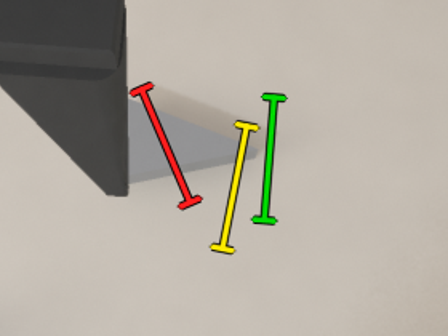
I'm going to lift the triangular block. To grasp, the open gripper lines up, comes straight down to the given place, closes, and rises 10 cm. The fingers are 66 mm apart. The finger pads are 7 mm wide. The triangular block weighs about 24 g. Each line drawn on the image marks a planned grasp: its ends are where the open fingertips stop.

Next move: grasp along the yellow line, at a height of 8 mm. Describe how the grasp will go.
It's held firmly, and lifts cleanly.
